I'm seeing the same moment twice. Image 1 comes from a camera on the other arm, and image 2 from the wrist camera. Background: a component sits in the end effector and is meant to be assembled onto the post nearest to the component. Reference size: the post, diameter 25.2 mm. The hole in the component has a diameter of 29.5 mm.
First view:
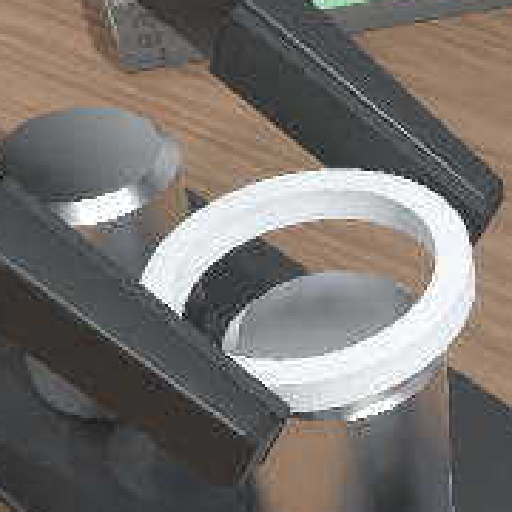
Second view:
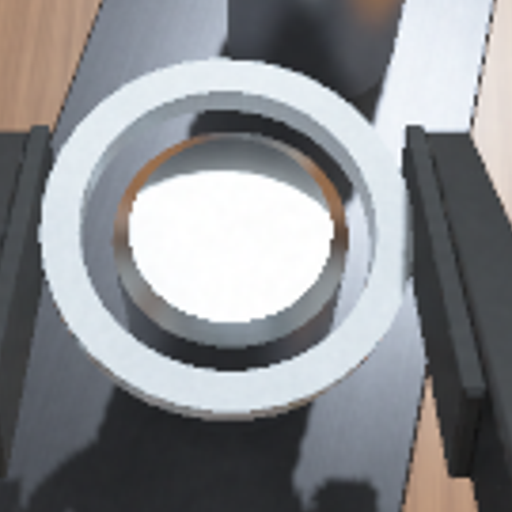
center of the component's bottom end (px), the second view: (226, 239)
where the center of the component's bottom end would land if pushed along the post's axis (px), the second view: (226, 251)
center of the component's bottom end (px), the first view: (311, 300)
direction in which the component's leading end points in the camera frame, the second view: [-0.06, 0.40, 0.92]
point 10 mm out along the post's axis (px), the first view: (324, 260)
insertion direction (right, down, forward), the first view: [0.02, 0.71, 0.70]
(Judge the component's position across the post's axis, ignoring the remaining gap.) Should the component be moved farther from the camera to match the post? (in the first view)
No
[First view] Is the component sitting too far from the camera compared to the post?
Yes
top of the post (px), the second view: (230, 226)
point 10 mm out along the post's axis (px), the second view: (231, 182)
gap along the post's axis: 2.9 mm
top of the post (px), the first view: (332, 330)
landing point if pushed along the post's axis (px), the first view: (313, 320)
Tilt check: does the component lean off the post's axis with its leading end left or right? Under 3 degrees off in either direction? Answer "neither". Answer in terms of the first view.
right
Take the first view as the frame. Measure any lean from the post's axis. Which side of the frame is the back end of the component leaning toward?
Left
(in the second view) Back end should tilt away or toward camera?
away
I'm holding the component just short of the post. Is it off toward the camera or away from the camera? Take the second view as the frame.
It's off toward the camera.
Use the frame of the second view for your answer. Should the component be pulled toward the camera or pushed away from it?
pushed
